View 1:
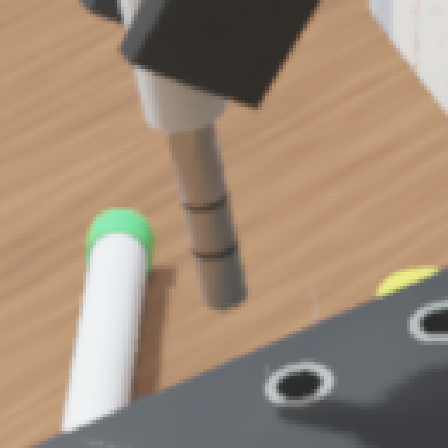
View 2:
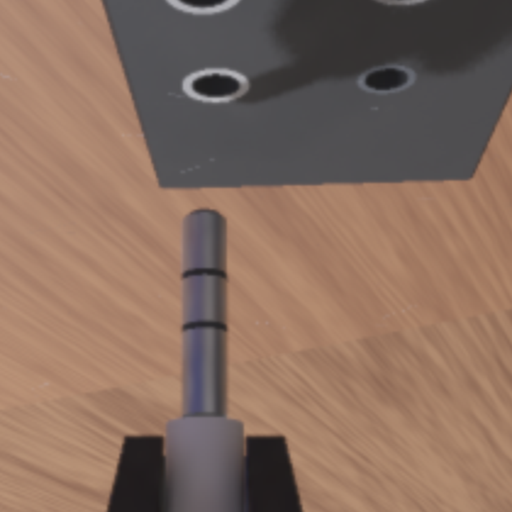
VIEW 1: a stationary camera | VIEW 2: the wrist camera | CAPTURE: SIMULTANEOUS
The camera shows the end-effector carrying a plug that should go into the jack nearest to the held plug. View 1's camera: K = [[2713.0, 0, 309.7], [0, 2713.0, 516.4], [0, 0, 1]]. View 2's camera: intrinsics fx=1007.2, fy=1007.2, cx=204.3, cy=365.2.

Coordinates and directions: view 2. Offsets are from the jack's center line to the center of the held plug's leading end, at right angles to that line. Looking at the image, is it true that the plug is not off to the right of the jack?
Yes
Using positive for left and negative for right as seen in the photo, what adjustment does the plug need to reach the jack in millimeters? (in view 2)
-2 mm
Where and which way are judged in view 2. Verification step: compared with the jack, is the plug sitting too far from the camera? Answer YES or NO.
YES
